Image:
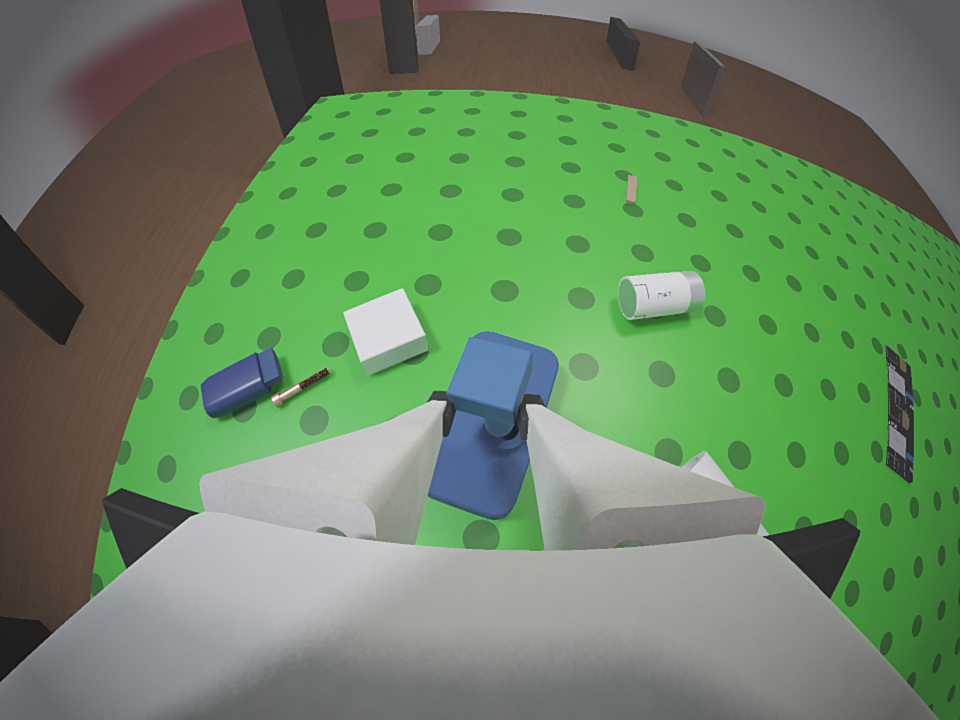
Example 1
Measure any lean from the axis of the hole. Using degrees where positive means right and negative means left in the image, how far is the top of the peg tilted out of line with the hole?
-6°
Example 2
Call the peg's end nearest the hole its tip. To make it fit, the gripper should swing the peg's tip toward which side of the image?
Left
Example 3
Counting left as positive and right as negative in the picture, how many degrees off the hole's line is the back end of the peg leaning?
6°
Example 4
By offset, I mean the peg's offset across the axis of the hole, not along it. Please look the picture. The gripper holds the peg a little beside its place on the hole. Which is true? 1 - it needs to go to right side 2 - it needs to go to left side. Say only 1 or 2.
1
